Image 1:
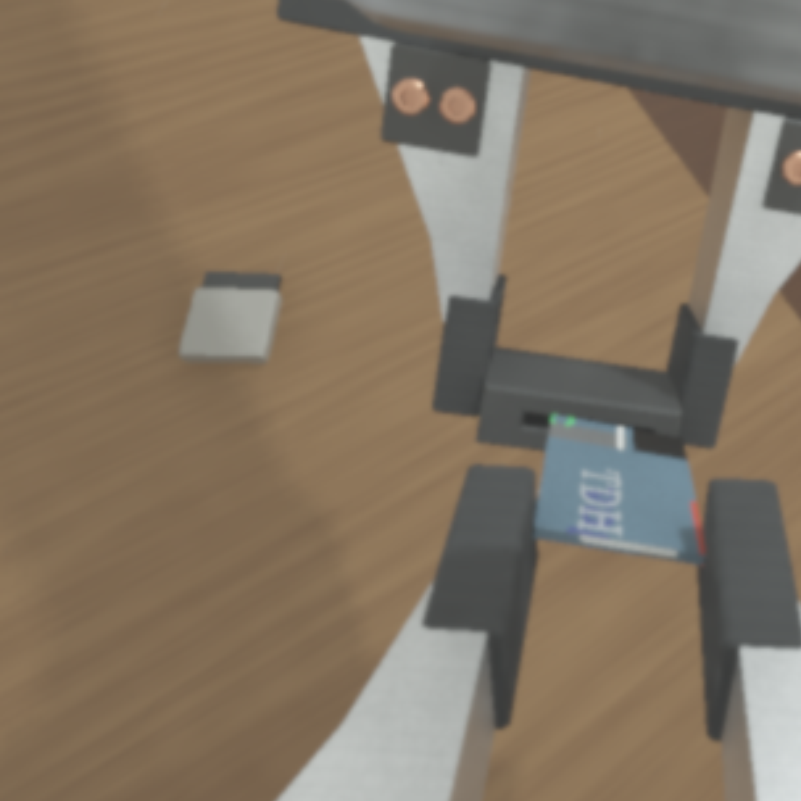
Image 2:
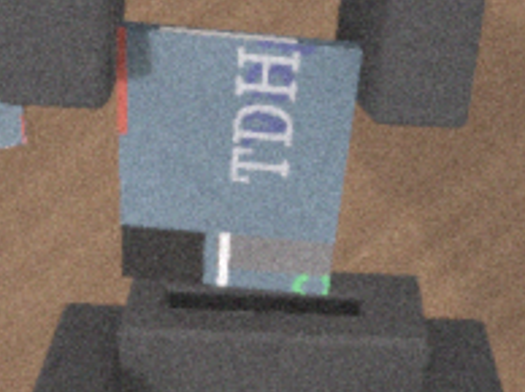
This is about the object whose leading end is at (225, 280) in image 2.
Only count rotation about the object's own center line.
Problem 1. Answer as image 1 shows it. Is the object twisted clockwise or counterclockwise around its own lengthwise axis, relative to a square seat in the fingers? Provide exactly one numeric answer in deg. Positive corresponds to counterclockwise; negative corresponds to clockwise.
-9
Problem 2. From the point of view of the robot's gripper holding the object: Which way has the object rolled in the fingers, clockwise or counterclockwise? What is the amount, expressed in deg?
9 degrees clockwise
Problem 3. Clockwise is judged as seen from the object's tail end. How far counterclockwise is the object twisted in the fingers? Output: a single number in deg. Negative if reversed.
-9
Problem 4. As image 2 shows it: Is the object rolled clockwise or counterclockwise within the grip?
clockwise
